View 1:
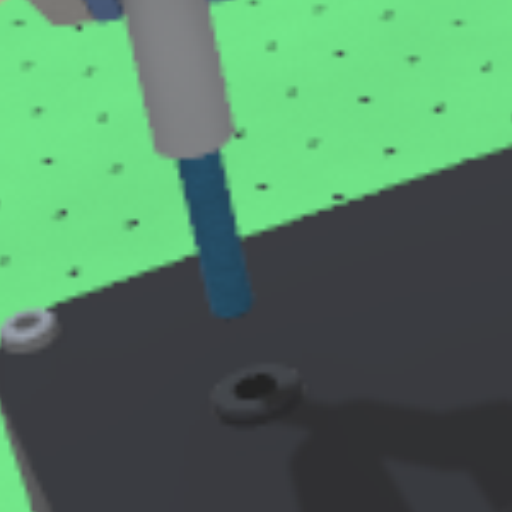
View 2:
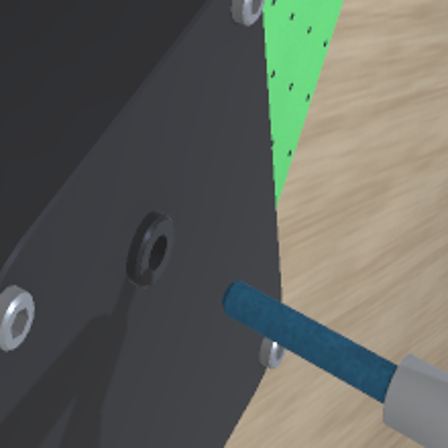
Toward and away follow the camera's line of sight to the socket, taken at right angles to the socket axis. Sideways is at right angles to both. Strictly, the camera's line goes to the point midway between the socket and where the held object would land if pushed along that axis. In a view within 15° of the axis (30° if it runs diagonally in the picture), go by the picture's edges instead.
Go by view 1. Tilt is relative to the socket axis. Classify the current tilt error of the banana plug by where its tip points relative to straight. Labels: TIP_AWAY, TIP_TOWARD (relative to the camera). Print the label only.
TIP_AWAY

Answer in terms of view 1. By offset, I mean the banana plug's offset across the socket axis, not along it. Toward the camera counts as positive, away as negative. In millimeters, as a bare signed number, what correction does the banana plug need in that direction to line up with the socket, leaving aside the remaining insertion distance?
-1.1
